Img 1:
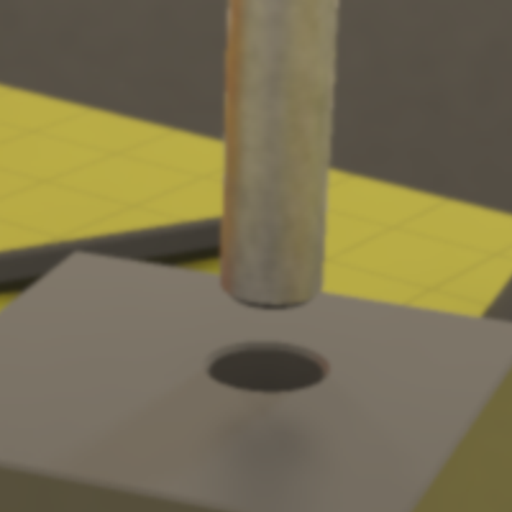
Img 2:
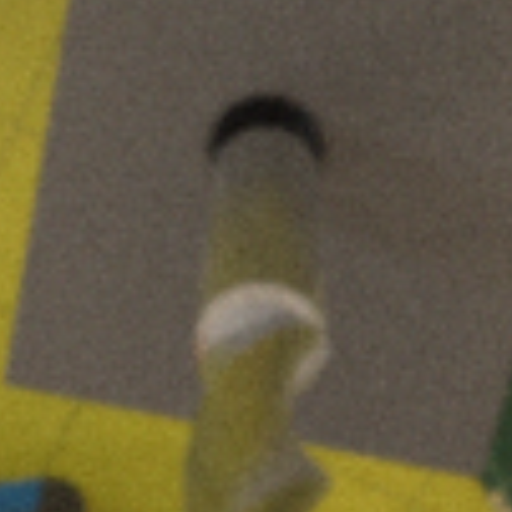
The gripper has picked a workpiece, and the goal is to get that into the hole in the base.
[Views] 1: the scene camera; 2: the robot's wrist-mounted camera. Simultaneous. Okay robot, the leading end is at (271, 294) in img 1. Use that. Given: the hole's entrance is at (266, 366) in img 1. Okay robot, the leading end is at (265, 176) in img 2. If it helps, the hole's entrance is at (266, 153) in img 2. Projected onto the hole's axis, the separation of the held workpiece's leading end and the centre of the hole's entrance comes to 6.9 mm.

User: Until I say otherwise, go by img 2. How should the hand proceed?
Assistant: It's lined up and straight, so push it straight in.
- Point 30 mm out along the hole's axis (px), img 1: (278, 35)
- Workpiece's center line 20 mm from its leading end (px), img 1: (280, 71)
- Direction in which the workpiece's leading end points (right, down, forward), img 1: [-0.03, 0.91, 0.41]
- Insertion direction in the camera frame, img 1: [-0.02, 0.91, 0.41]
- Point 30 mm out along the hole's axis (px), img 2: (262, 277)
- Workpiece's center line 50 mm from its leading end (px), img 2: (258, 428)
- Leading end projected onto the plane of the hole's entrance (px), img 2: (266, 151)
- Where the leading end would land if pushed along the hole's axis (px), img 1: (268, 366)

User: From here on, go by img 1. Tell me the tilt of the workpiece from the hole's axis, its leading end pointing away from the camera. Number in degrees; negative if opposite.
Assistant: 0
